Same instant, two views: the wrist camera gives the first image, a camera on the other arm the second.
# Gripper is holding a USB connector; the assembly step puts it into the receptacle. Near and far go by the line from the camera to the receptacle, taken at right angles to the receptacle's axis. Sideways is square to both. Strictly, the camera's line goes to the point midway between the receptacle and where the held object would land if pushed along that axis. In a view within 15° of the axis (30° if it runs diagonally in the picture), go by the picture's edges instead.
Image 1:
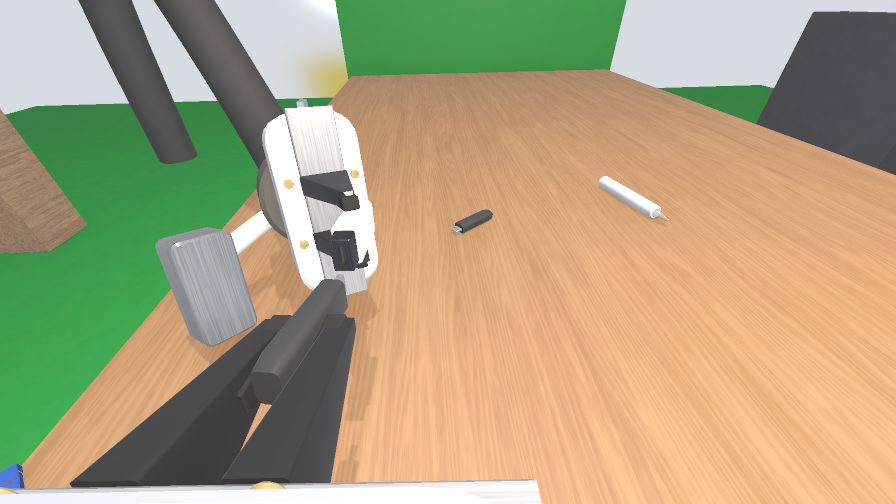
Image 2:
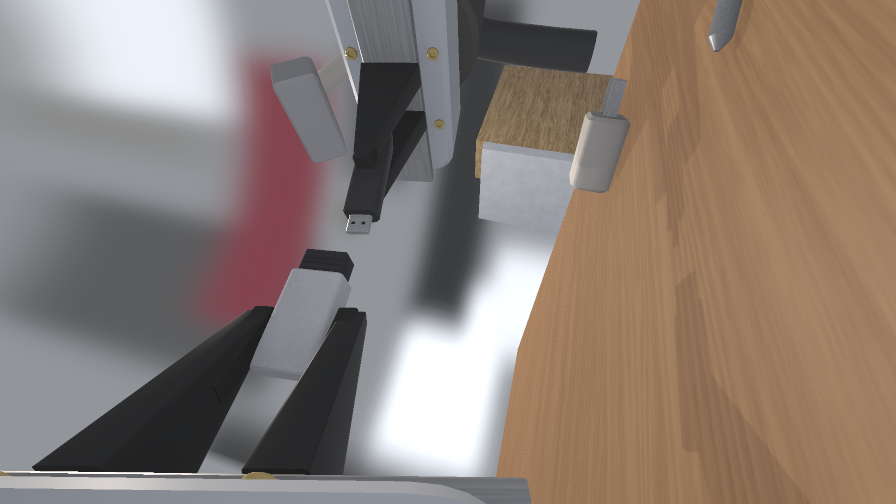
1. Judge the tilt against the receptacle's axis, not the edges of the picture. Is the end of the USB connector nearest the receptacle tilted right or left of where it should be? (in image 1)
right

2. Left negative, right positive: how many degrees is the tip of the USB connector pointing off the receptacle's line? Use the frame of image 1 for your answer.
6°

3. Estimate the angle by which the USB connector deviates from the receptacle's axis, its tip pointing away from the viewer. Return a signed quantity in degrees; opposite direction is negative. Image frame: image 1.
+1

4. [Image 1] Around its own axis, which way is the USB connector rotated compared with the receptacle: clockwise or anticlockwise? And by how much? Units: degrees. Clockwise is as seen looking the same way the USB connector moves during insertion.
0 deg

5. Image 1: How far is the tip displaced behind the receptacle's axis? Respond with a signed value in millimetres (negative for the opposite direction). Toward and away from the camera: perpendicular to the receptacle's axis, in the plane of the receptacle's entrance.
+3

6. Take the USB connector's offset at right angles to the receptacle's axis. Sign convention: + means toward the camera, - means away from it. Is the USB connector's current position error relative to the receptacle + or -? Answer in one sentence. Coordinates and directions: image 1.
The error is -.

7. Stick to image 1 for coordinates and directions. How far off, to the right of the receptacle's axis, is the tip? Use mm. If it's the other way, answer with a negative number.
+4

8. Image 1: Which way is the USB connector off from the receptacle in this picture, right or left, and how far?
Right, 4 mm
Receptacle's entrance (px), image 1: [341, 256]
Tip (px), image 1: [342, 283]
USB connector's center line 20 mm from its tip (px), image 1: [318, 317]
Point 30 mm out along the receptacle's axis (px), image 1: [316, 305]
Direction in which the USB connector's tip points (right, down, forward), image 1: [0.07, -0.42, 0.90]
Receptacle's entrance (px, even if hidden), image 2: [331, 256]
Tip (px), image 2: [357, 232]
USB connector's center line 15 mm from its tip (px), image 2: [365, 197]
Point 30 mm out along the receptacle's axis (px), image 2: [357, 188]
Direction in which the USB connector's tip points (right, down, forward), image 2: [-0.07, 0.88, -0.46]
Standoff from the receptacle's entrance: 12 mm
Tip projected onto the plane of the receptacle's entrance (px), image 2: [347, 261]
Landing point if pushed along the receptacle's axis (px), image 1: [349, 266]
